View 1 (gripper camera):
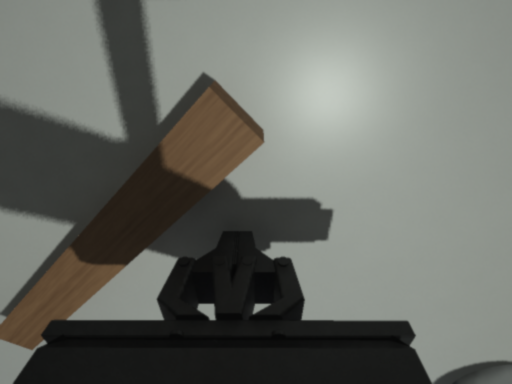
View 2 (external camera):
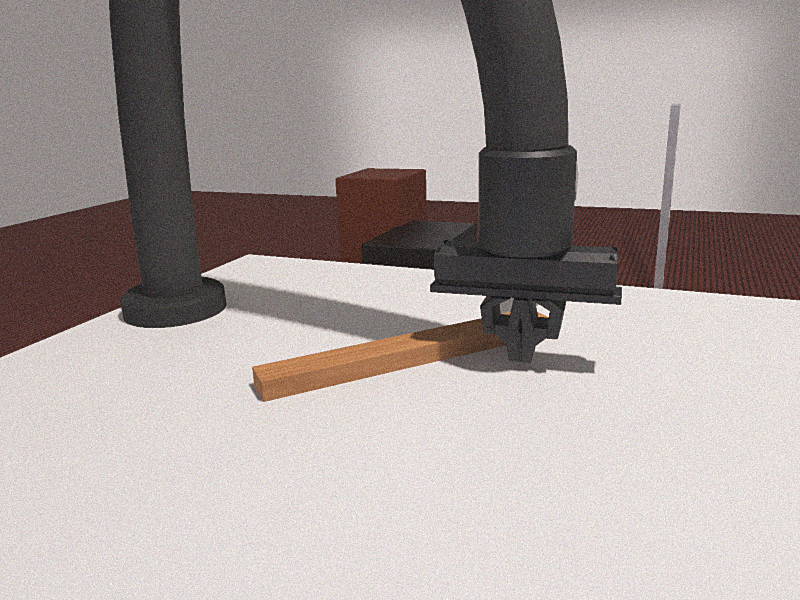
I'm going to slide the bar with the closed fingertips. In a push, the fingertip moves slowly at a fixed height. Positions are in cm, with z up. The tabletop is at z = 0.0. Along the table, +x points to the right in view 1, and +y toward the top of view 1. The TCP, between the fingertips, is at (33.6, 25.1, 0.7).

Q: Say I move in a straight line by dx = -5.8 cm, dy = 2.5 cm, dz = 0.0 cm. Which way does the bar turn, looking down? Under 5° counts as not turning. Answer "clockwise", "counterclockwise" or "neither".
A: counterclockwise

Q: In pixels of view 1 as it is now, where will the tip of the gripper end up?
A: (114, 208)

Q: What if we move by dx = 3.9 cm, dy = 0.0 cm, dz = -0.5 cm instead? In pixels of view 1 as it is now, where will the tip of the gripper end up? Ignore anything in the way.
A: (310, 240)
